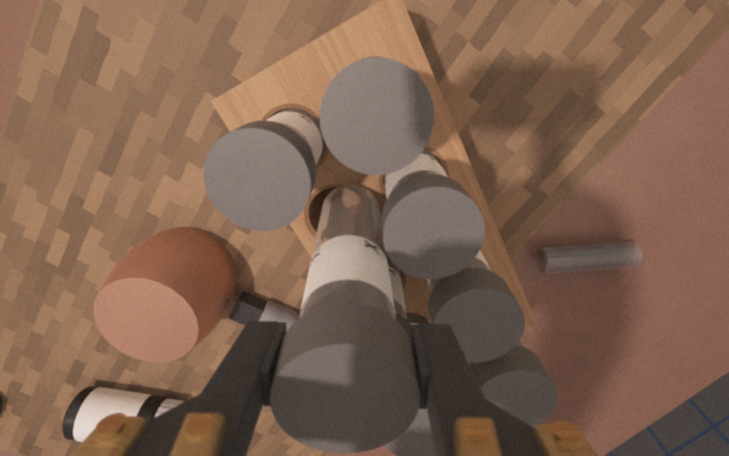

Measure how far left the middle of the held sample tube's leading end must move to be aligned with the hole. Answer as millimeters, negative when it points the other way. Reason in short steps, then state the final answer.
Tip at [350, 211], hole at [337, 216]
Gap along the axis ≈ 2.4 mm
Pushed straight in, it lands at [351, 209]
Its miss has a component of 12.5 px right
Scale that way ≈ 2.09 px/mm
Offset = 12.5 / 2.09 = 6.0 mm
=> 6.0
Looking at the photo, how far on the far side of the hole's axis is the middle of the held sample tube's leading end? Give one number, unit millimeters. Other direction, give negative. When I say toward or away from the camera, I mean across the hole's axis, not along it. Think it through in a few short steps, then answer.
Tip at [350, 211], hole at [337, 216]
Gap along the axis ≈ 2.4 mm
Pushed straight in, it lands at [351, 209]
Its miss has a component of 9.1 px toward the camera
Scale that way ≈ 1.94 px/mm
Offset = 9.1 / 1.94 = 4.7 mm
=> -4.7
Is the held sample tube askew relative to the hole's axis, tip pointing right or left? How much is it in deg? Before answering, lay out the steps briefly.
Tip at [350, 211]
50 mm back along its center line: [349, 263]
If it were straight, that would be at [344, 262]
The difference has a component of 4.9 px right
At about 2.82 px/mm, that's 4.9 / 2.82 = 1.7 mm
Its back end leans asin(1.7 / 50) = 2° that way, so its tip points left
=> Left, 2 degrees
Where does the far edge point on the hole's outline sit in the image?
[333, 242]
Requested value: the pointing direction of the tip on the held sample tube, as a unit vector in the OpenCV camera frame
[-0.02, -0.41, 0.91]
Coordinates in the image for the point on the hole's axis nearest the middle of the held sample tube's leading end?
[336, 218]
